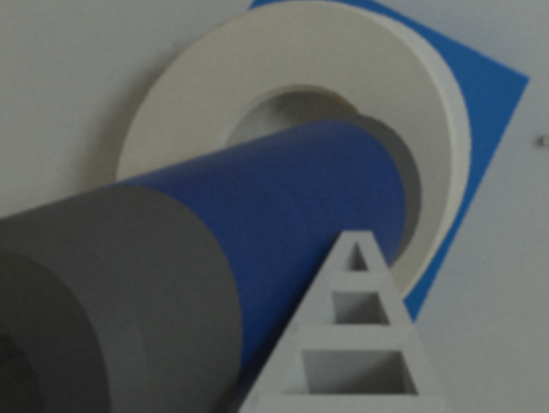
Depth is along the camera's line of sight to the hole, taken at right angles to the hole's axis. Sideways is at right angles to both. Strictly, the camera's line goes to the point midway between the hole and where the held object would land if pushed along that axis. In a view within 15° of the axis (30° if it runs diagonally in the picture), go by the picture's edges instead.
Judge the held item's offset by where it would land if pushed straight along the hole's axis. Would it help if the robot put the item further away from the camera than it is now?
Yes

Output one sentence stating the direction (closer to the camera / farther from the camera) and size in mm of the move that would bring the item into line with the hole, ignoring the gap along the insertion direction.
Move it 13.9 mm farther from the camera.

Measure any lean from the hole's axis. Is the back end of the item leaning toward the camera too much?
No

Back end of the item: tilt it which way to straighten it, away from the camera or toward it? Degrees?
Toward the camera, 10°

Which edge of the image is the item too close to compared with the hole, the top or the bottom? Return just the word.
bottom

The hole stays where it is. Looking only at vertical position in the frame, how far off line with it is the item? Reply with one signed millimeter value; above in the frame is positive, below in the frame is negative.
-10.8 mm

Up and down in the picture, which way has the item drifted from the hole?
Down
